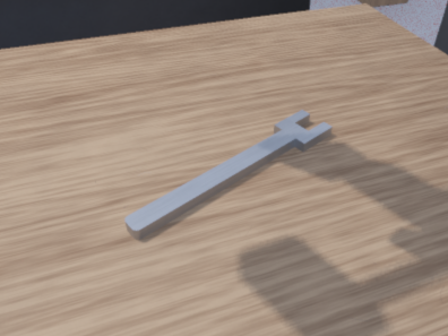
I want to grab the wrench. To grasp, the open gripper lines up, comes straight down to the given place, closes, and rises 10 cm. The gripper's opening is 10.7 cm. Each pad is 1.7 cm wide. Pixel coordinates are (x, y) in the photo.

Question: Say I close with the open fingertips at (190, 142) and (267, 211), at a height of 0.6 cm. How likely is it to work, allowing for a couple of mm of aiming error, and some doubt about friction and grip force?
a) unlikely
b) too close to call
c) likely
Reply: c
